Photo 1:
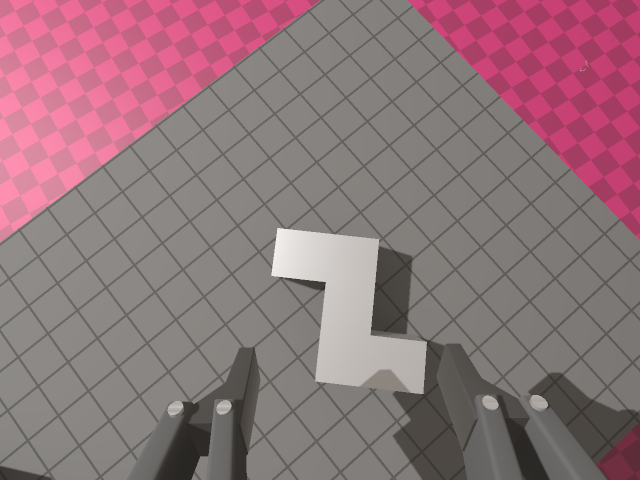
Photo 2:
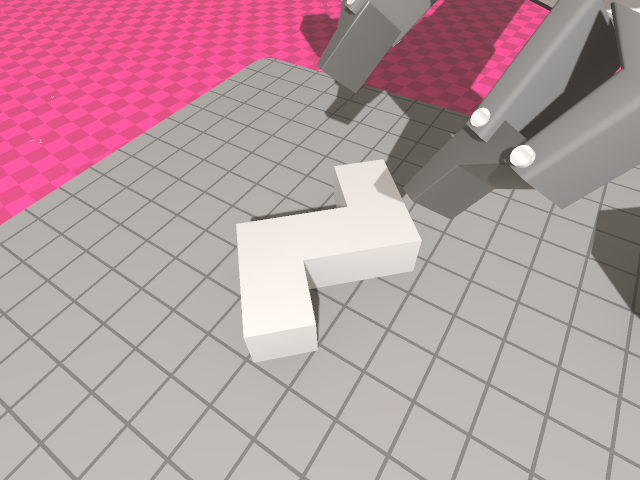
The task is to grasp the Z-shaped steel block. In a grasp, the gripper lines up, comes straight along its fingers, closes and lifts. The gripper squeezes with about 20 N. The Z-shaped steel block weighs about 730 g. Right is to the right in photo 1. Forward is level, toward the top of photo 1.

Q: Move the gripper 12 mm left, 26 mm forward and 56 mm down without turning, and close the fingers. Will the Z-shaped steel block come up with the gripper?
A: Yes.

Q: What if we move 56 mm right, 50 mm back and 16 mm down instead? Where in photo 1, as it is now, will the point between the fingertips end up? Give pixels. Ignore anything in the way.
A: (479, 476)

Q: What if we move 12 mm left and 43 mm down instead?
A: (318, 343)
